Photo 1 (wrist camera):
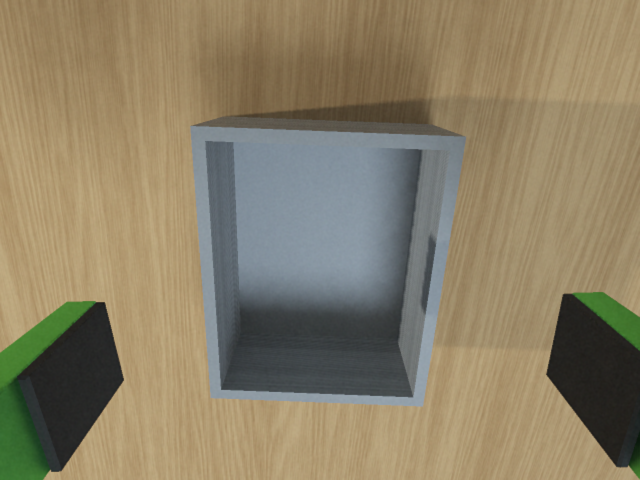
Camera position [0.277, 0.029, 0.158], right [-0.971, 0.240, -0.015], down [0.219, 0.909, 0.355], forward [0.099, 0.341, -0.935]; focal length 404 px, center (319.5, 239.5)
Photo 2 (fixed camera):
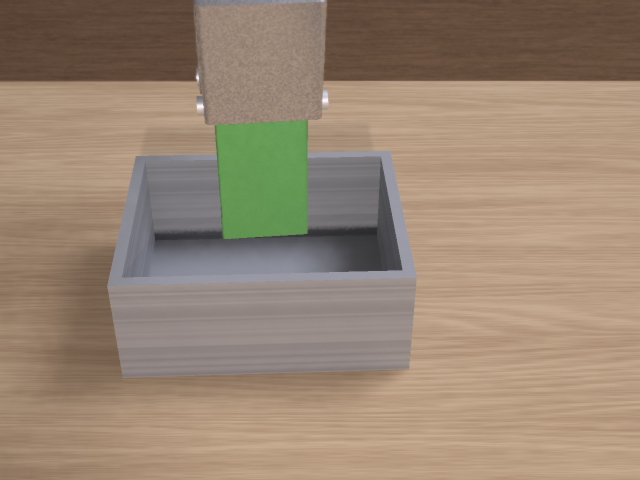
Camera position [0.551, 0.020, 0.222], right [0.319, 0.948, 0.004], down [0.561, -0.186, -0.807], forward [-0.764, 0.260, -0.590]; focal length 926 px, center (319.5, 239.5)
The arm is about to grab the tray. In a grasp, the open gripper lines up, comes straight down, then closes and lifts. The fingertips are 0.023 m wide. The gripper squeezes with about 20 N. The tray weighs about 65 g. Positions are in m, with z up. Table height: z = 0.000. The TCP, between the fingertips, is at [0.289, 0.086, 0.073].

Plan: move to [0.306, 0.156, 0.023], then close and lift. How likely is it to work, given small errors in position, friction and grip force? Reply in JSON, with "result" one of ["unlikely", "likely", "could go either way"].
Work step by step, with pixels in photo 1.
Open fingertips: [204, 415] and [457, 412]
Their height above the table: 0.023 m
Way in: clear.
Between the pads: nothing. They close 0.008 m to the side of it.
Answer: {"result": "unlikely"}
